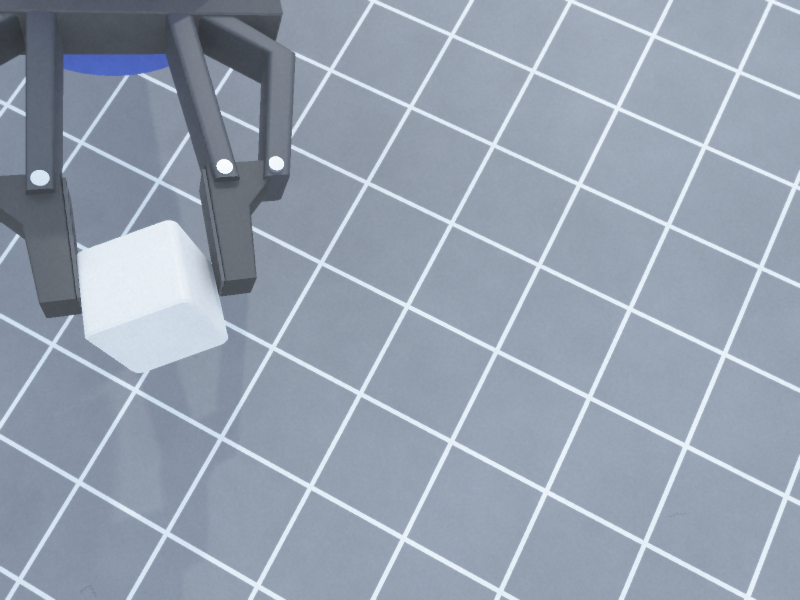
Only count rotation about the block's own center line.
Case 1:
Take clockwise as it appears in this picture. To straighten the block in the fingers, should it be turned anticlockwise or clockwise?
clockwise
